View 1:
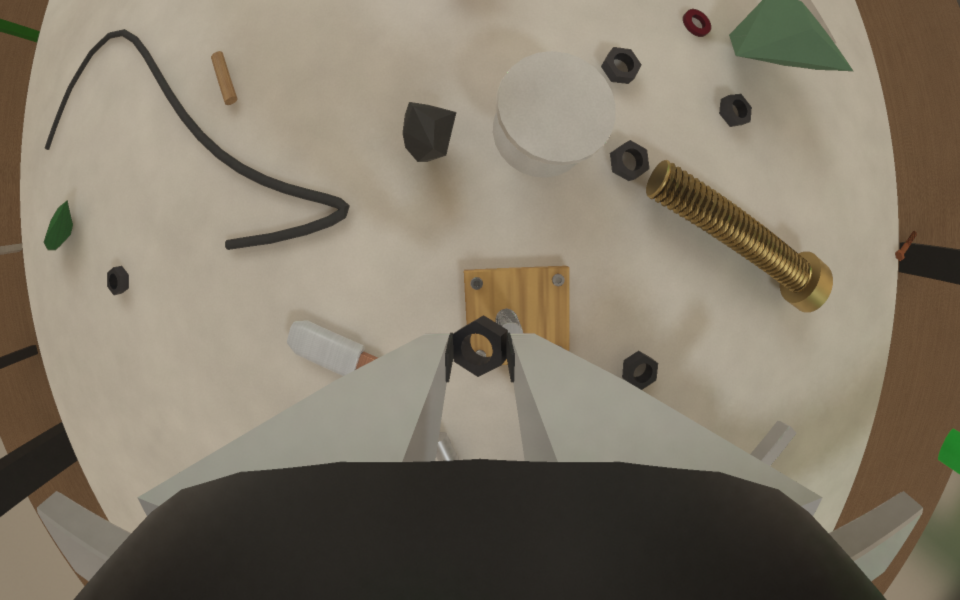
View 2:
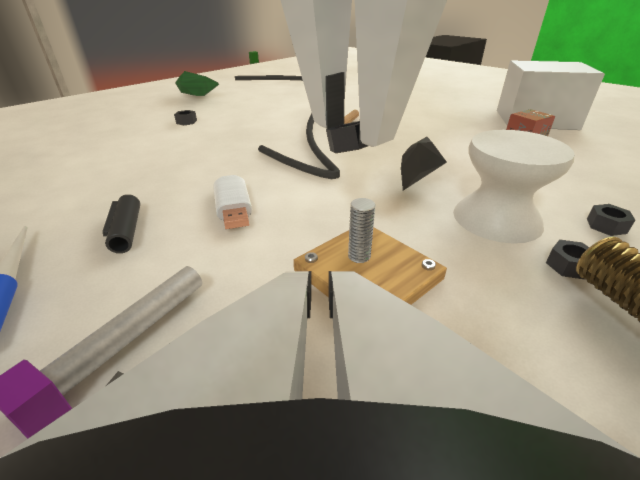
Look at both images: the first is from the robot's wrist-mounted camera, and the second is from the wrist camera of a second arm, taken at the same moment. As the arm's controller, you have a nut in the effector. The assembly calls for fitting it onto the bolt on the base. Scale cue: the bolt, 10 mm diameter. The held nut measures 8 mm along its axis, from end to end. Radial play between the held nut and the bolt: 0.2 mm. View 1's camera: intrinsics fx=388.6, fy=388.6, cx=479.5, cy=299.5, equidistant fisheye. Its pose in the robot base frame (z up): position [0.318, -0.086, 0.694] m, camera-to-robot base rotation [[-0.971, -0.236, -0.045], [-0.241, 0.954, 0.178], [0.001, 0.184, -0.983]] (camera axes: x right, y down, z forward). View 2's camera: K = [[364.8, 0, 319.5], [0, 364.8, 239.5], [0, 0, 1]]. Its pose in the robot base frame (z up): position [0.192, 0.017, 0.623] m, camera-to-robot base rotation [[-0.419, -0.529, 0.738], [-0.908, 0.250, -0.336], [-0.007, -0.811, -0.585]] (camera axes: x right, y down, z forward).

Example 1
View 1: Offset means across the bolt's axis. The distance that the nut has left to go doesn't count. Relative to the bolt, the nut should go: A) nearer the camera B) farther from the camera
B
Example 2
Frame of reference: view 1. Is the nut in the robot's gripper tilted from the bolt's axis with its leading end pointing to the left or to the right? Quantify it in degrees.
18.8° right
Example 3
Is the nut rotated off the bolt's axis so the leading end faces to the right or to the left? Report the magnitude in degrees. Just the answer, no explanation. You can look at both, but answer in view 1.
18.8° right
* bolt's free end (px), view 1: (510, 334)
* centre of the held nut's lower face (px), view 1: (485, 342)
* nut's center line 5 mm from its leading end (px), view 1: (480, 346)
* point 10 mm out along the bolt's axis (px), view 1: (513, 342)
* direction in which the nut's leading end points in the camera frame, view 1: [0.32, -0.18, 0.93]
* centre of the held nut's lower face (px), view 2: (352, 147)
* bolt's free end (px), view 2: (363, 203)
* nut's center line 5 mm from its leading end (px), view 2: (350, 134)
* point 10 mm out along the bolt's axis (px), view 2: (364, 180)
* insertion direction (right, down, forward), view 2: [0.01, 0.81, 0.59]
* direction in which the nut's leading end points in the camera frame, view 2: [0.22, 0.91, 0.35]
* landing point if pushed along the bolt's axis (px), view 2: (350, 191)
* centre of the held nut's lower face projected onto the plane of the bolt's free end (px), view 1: (484, 327)
